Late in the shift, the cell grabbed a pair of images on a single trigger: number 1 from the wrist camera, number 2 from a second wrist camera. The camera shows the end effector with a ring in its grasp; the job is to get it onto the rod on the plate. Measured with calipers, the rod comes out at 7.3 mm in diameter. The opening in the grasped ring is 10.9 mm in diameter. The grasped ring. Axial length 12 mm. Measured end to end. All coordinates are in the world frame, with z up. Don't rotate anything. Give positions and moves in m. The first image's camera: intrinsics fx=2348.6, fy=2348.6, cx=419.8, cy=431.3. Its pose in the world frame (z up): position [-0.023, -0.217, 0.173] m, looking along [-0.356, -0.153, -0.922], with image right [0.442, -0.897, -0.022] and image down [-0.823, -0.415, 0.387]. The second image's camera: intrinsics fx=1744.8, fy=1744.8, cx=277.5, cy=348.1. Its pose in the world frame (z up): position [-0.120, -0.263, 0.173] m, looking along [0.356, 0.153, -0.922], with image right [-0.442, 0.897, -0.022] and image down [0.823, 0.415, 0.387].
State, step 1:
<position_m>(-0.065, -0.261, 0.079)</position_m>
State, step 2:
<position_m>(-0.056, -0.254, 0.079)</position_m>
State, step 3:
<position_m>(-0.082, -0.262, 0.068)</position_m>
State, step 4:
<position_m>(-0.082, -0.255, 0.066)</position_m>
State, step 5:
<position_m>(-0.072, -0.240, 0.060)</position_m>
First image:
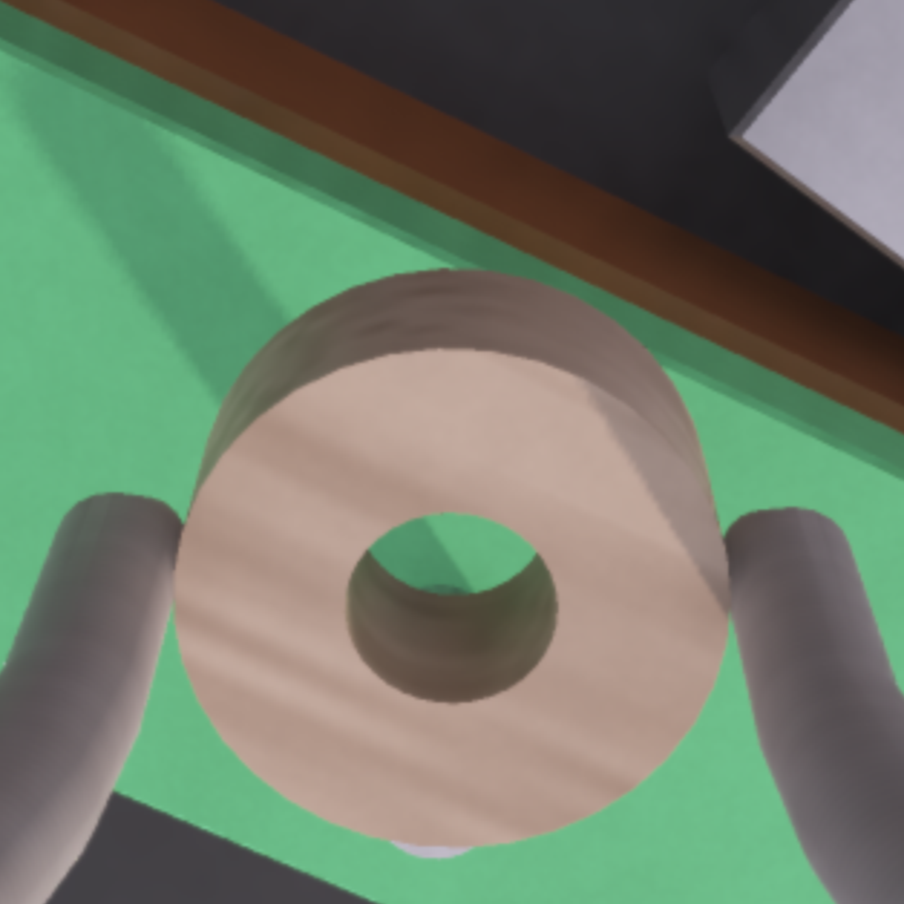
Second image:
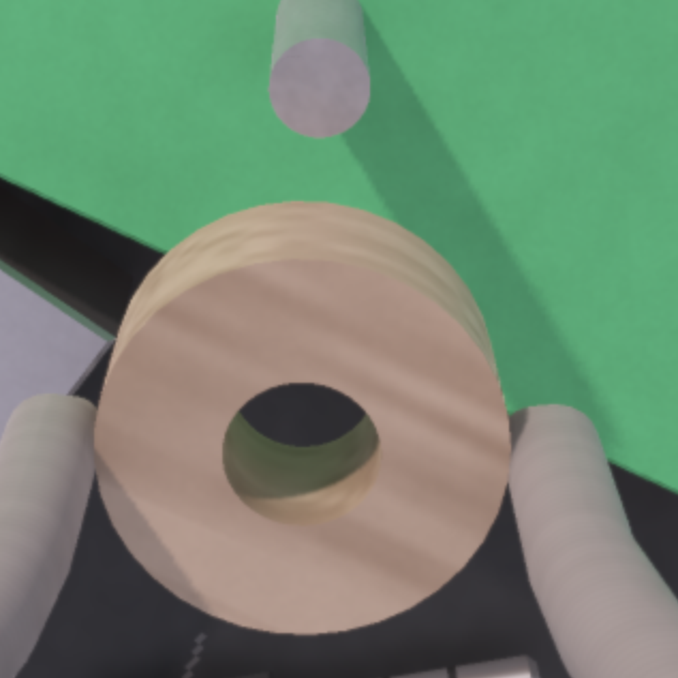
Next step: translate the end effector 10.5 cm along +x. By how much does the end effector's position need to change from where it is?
(0.105, 0.000, 0.000)

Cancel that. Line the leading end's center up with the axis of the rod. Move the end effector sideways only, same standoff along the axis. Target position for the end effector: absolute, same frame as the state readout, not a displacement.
(-0.092, -0.249, 0.060)

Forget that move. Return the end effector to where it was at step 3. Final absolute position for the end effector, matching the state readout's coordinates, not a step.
(-0.082, -0.262, 0.068)
